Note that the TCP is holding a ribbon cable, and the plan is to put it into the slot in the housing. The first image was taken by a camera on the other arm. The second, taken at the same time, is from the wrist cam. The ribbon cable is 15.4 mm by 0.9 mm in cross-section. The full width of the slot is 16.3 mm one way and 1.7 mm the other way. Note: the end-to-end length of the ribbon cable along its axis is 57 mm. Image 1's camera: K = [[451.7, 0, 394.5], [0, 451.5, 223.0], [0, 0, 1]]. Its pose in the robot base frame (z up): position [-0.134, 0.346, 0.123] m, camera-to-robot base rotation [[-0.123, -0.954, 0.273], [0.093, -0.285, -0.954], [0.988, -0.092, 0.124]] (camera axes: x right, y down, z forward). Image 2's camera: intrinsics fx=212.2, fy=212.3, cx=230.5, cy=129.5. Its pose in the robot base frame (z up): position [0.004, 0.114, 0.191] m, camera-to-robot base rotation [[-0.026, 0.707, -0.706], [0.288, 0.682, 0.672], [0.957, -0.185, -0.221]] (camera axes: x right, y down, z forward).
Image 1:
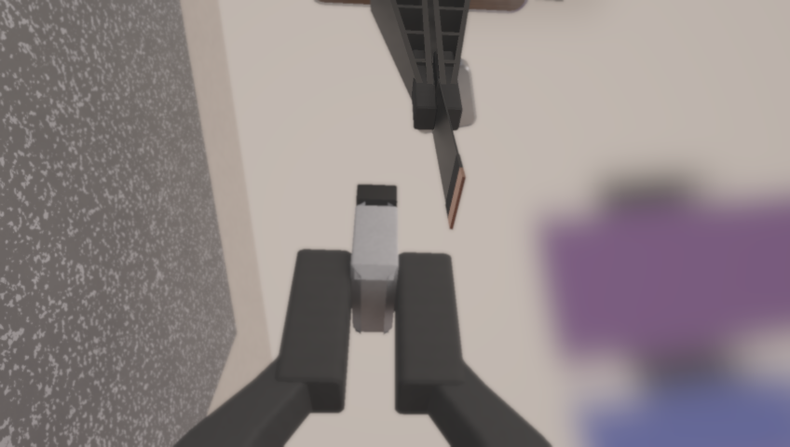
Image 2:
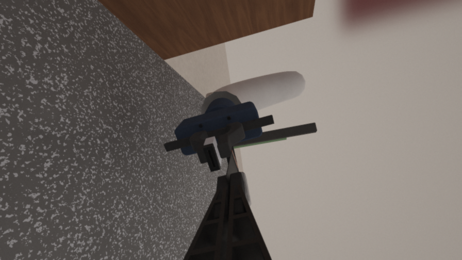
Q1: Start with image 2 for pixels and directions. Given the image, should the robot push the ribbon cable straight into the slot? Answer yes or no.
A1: No. Tilt the ribbon cable's rear end 4° right and 7° away from the camera, pivoting on its leading end. Twist it 3° clockwise, as seen from its rear end. Move the ribbon cable 18.9 mm left and 3.6 mm away from the camera. Then guide it straight in.
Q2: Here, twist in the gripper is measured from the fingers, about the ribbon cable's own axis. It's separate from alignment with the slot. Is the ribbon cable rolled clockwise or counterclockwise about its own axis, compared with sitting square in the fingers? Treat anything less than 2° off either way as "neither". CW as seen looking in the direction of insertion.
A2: Counterclockwise
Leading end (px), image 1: [457, 204]
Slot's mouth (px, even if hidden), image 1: [376, 219]
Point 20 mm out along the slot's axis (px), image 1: [377, 164]
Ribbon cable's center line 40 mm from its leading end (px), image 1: [440, 125]
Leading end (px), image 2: [234, 158]
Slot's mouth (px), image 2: [211, 159]
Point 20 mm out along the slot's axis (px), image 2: [209, 170]
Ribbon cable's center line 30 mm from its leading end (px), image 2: [232, 172]
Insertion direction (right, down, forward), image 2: [0.01, -0.30, 0.95]
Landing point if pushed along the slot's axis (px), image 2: [234, 157]
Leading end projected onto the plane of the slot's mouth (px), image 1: [458, 212]
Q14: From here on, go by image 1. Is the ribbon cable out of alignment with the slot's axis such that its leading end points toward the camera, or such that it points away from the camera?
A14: Toward
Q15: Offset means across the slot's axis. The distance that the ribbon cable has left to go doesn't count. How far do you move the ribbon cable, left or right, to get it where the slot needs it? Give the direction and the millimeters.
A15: 19.2 mm left
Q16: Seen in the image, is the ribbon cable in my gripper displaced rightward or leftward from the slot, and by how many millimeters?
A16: Rightward, 19.2 mm
